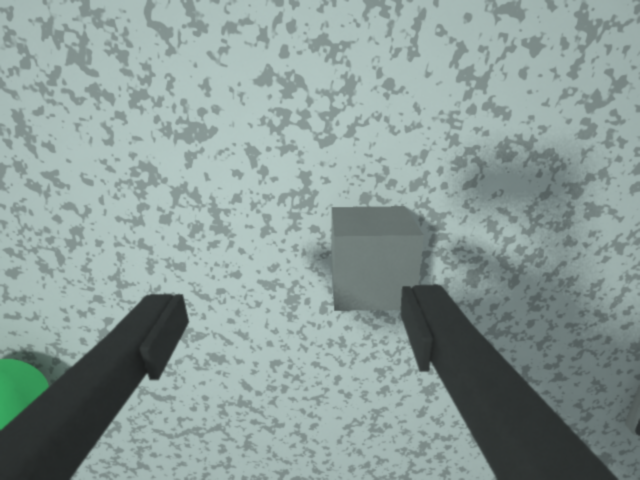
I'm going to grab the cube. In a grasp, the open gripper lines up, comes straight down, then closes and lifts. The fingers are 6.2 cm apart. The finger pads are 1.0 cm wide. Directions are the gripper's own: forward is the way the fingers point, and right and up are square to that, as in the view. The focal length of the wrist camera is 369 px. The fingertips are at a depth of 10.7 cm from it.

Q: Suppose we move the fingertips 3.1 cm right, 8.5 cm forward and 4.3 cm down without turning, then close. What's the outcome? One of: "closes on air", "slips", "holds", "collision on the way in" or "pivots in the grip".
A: holds

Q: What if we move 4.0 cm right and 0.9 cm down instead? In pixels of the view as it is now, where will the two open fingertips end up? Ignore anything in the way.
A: (324, 327) and (533, 320)

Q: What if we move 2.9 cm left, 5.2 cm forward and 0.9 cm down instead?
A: (164, 257) and (308, 251)
